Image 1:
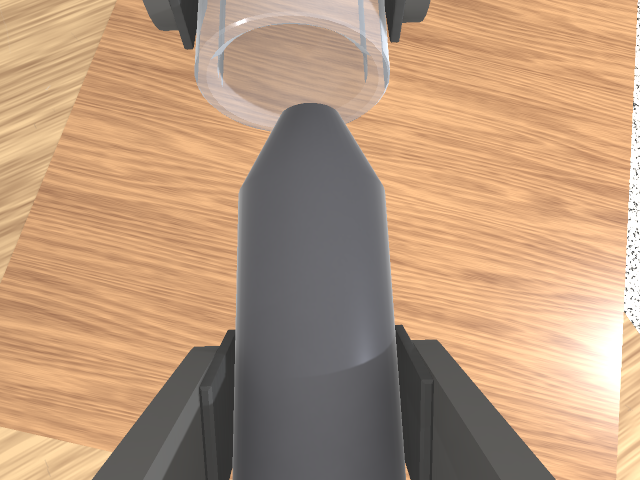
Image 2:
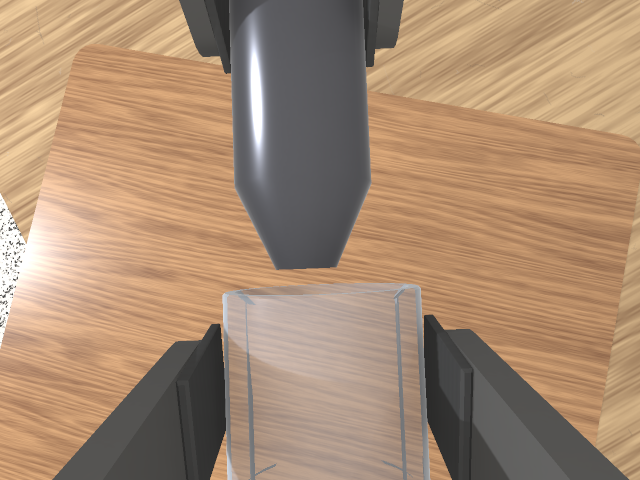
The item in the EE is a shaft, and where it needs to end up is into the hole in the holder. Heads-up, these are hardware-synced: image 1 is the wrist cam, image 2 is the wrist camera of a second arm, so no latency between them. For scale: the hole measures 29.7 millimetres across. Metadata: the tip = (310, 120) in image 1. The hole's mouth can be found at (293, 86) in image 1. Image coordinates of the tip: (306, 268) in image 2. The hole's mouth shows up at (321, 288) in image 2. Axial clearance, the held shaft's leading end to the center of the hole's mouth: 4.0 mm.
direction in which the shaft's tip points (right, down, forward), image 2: [0.04, 1.00, -0.06]
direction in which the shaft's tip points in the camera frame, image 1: [-0.03, -0.96, 0.27]
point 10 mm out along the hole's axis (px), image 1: (294, 131)
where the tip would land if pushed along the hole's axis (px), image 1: (309, 103)
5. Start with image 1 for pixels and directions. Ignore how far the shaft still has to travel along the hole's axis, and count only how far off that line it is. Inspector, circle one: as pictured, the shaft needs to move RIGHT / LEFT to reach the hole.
Left
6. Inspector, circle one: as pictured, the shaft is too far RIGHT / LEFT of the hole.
Right
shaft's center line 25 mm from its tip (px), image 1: (312, 234)
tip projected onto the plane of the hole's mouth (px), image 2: (307, 287)
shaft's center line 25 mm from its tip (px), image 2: (302, 151)
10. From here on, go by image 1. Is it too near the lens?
No
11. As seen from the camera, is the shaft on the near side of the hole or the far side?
far
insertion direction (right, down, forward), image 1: [-0.03, -0.96, 0.27]
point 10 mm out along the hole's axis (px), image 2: (319, 237)
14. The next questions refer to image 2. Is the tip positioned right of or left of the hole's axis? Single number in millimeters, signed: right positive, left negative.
-3
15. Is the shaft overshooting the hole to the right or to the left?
left
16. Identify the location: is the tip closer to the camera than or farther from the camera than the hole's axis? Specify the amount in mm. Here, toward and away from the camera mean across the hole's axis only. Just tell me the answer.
6 mm farther
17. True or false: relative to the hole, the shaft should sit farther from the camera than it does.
False
